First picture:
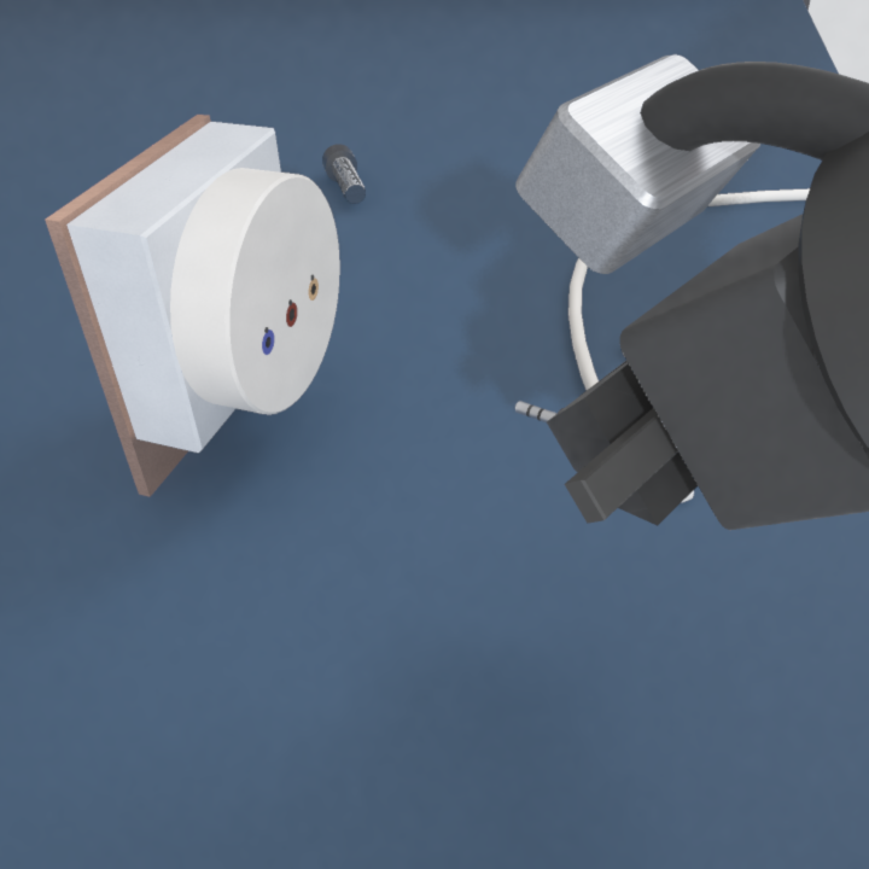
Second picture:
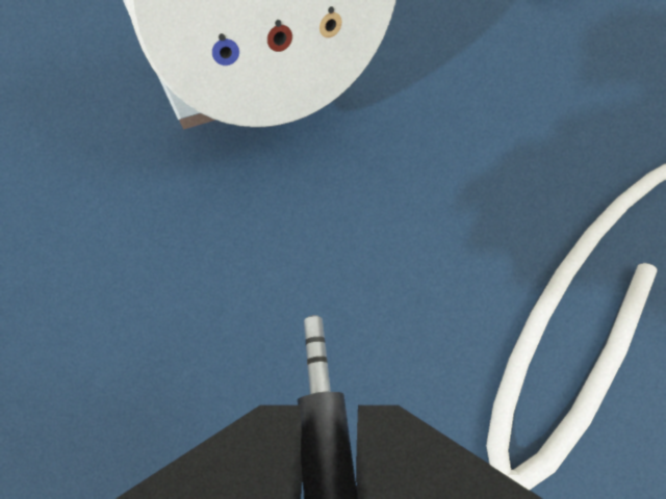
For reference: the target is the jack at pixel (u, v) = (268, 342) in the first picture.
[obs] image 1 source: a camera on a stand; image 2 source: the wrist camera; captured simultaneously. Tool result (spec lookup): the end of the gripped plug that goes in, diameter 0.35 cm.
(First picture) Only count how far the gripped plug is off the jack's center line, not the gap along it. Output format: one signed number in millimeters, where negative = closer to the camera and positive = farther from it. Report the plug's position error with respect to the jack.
-5.4
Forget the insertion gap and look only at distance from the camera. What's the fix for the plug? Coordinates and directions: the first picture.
Move it away from the camera.
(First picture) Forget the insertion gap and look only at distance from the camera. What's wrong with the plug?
Too close to the camera.
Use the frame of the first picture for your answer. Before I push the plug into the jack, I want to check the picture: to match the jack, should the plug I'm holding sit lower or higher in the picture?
higher
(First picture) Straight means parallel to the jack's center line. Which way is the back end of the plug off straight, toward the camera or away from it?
Toward the camera, by 16°.
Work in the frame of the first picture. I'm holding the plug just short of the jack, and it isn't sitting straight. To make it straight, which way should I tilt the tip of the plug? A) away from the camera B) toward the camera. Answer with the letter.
B
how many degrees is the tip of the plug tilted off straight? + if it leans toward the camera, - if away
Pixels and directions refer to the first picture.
-16°
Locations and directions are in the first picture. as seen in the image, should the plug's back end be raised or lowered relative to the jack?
it should be raised.
